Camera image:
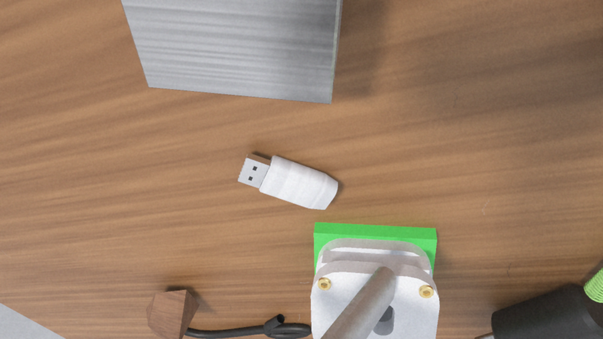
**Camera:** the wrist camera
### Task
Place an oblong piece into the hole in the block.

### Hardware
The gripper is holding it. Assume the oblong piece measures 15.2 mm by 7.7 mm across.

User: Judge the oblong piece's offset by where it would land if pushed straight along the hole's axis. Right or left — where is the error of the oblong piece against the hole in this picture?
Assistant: Right
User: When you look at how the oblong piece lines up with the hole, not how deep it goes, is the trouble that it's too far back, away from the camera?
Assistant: No
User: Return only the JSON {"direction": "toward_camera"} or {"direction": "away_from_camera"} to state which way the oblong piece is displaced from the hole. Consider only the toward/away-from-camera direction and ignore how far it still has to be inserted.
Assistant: {"direction": "toward_camera"}
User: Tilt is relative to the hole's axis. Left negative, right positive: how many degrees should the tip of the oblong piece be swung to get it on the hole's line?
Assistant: -26°
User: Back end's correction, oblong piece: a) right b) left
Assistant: a
